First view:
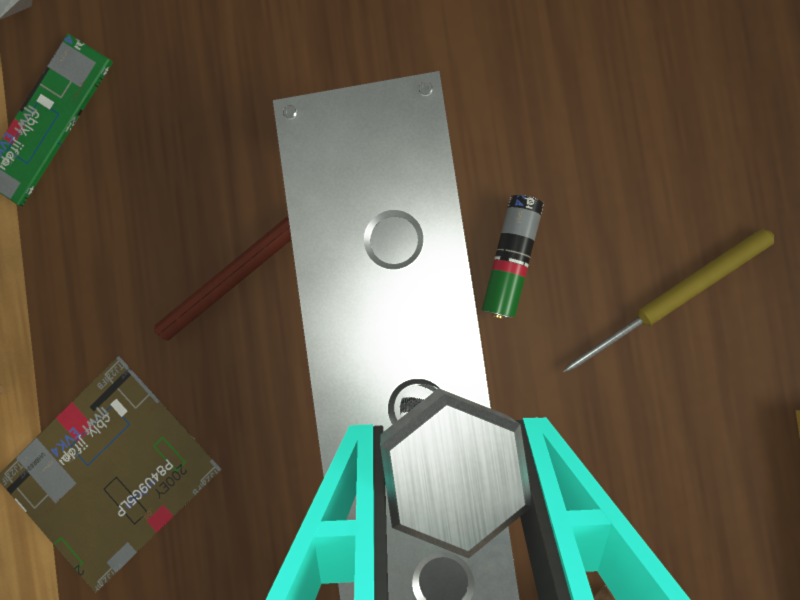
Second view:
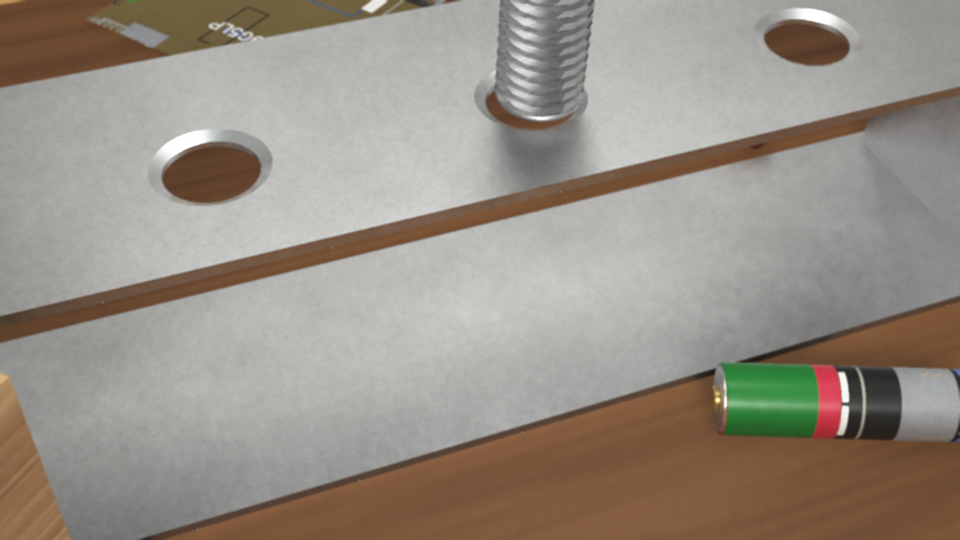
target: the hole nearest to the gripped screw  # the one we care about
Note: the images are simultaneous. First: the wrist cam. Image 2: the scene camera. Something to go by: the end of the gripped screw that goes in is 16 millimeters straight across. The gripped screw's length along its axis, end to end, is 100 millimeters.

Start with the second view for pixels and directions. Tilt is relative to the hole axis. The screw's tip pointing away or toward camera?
away
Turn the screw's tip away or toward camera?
toward
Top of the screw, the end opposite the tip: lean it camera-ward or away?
Away
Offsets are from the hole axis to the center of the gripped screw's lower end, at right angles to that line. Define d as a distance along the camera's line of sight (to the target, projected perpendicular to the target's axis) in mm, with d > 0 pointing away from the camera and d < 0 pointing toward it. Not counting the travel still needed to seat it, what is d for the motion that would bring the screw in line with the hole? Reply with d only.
1.5
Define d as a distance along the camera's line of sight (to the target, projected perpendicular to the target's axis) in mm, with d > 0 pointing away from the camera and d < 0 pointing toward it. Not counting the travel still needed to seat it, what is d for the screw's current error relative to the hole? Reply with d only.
-1.5
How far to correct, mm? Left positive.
1.3 mm
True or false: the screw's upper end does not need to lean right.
true
